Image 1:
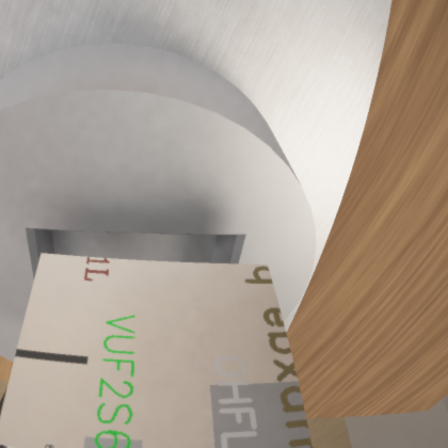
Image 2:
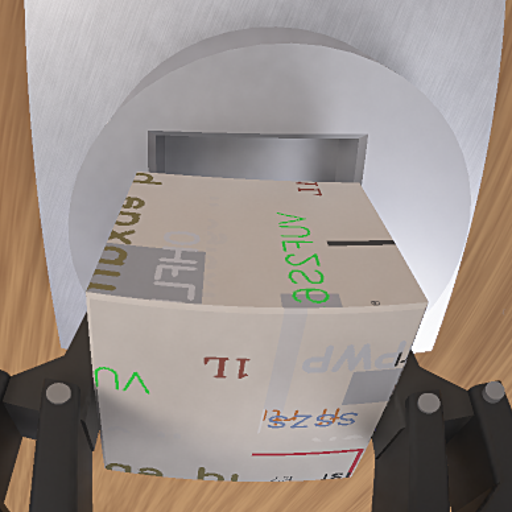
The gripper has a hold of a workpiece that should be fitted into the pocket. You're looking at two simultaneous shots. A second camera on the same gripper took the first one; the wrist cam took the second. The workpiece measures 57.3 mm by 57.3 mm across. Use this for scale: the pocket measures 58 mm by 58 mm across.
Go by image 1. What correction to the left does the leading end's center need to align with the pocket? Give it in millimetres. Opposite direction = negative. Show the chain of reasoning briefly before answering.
Leading end at (145, 327), pocket at (132, 304)
Gap along the axis ≈ 13.0 mm
Pushed straight in, it lands at (145, 294)
Its miss has a component of 13.4 px to the right
Scale that way ≈ 3.15 px/mm
Offset = 13.4 / 3.15 = 4.3 mm
Answer: 4.3
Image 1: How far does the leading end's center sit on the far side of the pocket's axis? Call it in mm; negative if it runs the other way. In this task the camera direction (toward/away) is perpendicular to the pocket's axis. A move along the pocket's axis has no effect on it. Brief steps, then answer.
Image 1: leading end at (145, 327), pocket at (132, 304)
Image 2: leading end at (240, 269), pocket at (253, 230)
Let g be the gap along the axis, d the offset away from image 1's camera, and s the offset to the right in image 1
s ≈ 4.3 mm
In image 1 it looks 6.8 mm out along the axis: 0.77 g + 0.63 d - 0.01 s = 6.8
In image 2 it looks 10.6 mm out along the axis: 0.52 g - 0.85 d - 0.09 s = 10.6
Solving: g = 13.0 mm, d = -5.0 mm
Answer: -5.0
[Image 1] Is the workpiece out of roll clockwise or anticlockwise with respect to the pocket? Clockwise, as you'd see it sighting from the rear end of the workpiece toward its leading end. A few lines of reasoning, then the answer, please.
Across its leading end, its midline runs from (50, 320) to (237, 328)
Matched to the pocket, that would run from (51, 322) to (238, 326)
So it's rolled about 2° clockwise
Answer: clockwise
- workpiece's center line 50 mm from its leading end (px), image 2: (244, 409)
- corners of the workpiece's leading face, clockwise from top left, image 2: (140, 173), (355, 184), (320, 340), (140, 332)
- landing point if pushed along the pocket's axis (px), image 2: (239, 245)
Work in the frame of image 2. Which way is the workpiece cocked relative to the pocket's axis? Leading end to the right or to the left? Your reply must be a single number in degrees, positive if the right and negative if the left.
0
